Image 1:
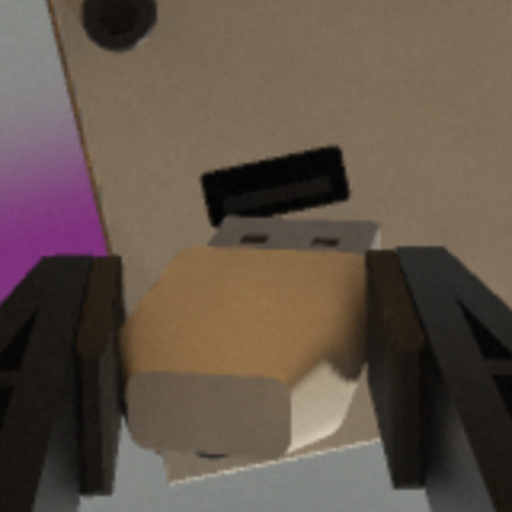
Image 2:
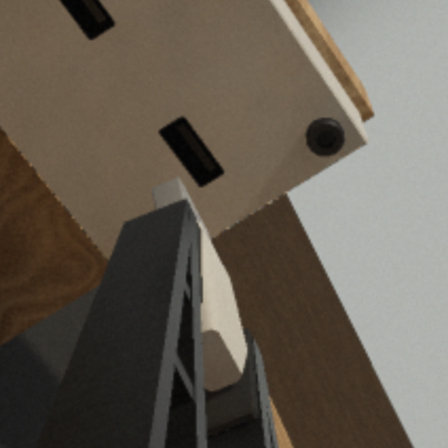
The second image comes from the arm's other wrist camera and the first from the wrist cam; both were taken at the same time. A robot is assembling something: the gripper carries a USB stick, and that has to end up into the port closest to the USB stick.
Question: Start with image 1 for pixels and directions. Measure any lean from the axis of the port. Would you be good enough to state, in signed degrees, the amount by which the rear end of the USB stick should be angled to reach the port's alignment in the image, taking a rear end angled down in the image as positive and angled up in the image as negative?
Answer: -3°
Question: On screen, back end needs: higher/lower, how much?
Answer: Higher, 3°
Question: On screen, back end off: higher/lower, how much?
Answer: Lower, 3°
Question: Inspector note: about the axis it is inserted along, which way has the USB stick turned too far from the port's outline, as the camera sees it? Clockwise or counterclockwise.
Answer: clockwise
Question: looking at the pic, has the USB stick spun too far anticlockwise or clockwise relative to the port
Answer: clockwise
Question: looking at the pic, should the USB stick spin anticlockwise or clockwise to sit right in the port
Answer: anticlockwise
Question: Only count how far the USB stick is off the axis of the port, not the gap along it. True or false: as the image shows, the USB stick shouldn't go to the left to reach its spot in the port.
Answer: False
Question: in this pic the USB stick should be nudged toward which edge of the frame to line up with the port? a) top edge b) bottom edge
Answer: b
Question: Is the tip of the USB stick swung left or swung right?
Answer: It's swung right.
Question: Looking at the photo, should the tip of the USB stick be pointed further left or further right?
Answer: It should be pointed further left.
